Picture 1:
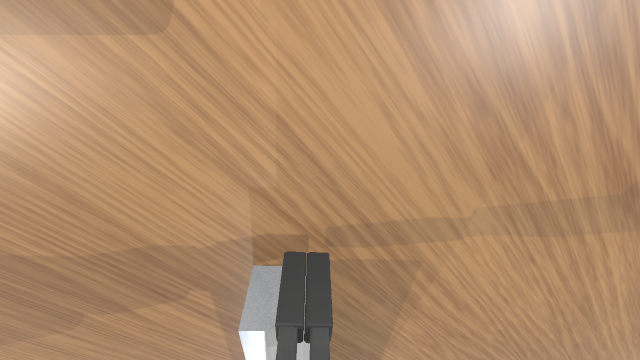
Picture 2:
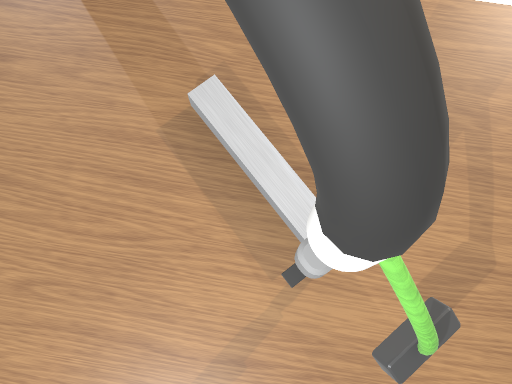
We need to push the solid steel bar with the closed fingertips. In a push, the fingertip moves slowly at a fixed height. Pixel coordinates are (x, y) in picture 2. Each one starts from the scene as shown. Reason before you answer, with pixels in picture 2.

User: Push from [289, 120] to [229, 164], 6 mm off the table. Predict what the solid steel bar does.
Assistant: Center of mass: [259, 159]
Looking along the push, its line passes 16 mm right of the center of mass.
Pushing on the right turns it counterclockwise.
Answer: It slides, and turns counterclockwise by about 30° (seen from above).

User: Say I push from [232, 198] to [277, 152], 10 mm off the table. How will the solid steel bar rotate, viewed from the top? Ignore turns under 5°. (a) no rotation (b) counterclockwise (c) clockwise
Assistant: Center of mass: [259, 159]
Looking along the push, its line passes 7 mm right of the center of mass.
Pushing on the right turns it counterclockwise.
Answer: b

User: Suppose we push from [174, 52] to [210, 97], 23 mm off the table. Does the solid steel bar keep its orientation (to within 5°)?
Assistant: Center of mass: [259, 159]
The line of the push goes through the center of mass.
That leaves almost no lever to turn it.
Answer: Yes

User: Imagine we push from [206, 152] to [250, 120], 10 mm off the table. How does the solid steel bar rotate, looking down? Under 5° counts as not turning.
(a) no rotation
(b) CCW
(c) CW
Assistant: Center of mass: [259, 159]
Looking along the push, its line passes 39 mm left of the center of mass.
Pushing on the left turns it clockwise.
Answer: c

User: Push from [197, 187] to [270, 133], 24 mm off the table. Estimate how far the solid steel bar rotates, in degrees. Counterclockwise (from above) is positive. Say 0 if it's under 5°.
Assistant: Center of mass: [259, 159]
Looking along the push, its line passes 12 mm left of the center of mass.
Pushing on the left turns it clockwise.
Answer: -28

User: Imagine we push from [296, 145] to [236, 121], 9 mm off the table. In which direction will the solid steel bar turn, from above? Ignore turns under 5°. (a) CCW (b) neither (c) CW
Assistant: Center of mass: [259, 159]
Looking along the push, its line passes 30 mm right of the center of mass.
Pushing on the right turns it counterclockwise.
Answer: a

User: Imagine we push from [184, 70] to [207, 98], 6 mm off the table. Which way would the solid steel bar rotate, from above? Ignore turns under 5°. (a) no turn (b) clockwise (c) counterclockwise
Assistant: Center of mass: [259, 159]
The line of the push goes through the center of mass.
That leaves almost no lever to turn it.
Answer: a

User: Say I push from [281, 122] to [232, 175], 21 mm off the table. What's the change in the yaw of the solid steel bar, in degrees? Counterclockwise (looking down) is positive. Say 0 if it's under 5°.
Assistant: Center of mass: [259, 159]
Looking along the push, its line passes 7 mm right of the center of mass.
Pushing on the right turns it counterclockwise.
Answer: 28
